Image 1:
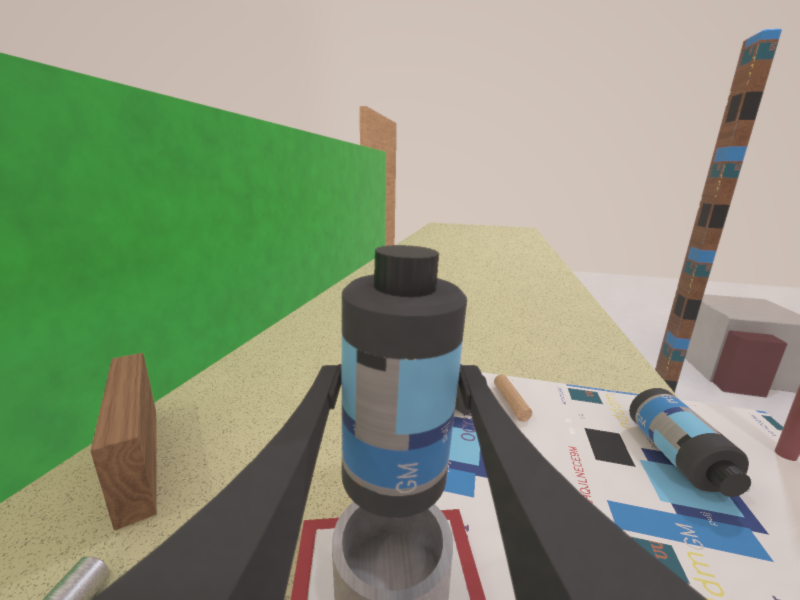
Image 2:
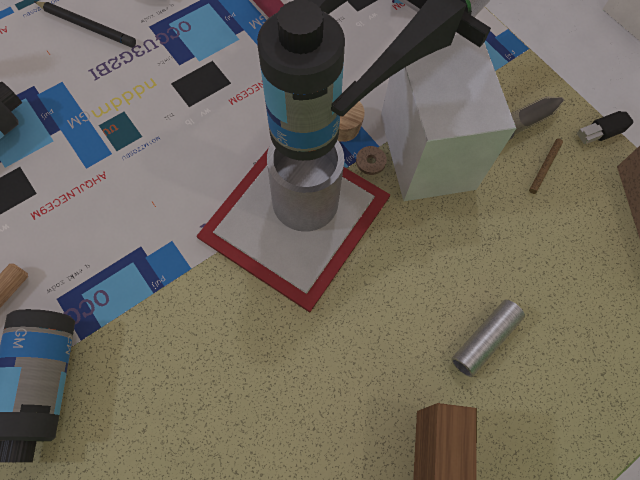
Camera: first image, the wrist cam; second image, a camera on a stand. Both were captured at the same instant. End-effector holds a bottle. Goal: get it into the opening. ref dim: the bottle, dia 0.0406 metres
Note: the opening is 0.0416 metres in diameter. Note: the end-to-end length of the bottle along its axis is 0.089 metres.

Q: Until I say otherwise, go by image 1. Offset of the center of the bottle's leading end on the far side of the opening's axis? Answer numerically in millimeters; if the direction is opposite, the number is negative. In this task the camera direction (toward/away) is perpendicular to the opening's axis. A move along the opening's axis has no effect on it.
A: 1

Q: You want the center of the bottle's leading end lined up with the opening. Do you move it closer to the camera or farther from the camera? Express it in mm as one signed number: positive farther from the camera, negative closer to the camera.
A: -1
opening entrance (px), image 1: [392, 536]
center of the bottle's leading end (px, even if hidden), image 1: [393, 475]
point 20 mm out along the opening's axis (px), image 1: [393, 499]
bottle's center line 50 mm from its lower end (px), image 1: [400, 361]
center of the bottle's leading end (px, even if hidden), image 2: [304, 132]
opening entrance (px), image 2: [305, 158]
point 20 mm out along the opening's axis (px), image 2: [305, 141]
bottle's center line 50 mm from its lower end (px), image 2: [302, 76]
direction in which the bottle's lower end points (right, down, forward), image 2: [-0.01, 0.39, 0.92]
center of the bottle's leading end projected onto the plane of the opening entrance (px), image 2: [304, 159]
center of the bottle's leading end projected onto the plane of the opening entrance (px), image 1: [392, 534]

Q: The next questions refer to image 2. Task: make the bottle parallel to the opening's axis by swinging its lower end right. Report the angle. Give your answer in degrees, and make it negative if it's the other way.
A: -1
